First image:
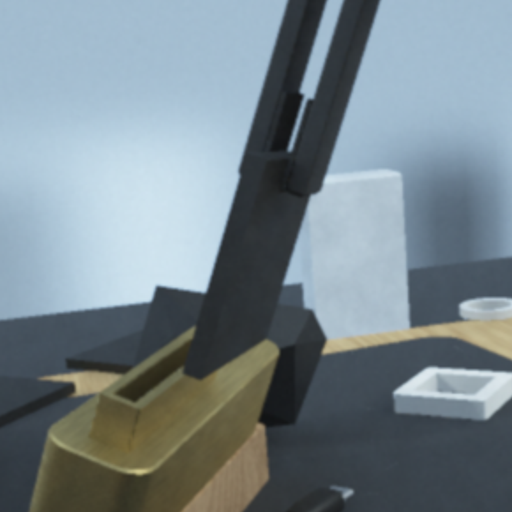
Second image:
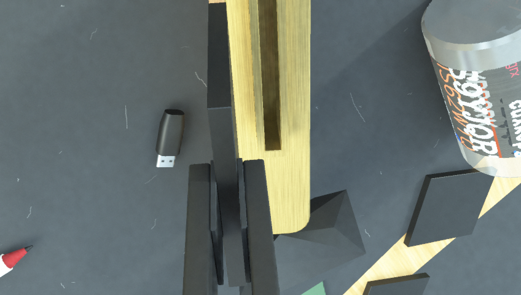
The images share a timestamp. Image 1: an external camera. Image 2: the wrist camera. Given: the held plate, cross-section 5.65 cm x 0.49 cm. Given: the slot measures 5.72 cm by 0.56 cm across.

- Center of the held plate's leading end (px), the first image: (227, 355)
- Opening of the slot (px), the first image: (168, 364)
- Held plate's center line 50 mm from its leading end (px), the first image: (285, 163)
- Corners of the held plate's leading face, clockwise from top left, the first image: (181, 373), (249, 334), (266, 340), (201, 381)
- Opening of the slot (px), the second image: (270, 76)
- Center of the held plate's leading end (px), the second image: (225, 90)
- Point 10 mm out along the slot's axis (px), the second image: (272, 90)
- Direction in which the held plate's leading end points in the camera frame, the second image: [-0.07, -0.61, 0.79]
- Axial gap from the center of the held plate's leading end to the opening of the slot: 8.3 mm
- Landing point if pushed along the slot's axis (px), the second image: (225, 78)
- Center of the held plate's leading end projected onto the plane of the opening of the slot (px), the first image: (219, 384)
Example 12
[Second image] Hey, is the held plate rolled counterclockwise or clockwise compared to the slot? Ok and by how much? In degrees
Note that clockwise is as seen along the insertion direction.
0 deg
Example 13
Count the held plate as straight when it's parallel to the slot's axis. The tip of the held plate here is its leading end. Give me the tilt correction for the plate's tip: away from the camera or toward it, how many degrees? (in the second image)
Away from the camera, 5°
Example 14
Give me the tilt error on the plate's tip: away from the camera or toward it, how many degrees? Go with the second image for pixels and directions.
Toward the camera, 5°
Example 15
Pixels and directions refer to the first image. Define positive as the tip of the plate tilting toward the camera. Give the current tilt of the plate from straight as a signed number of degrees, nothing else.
5
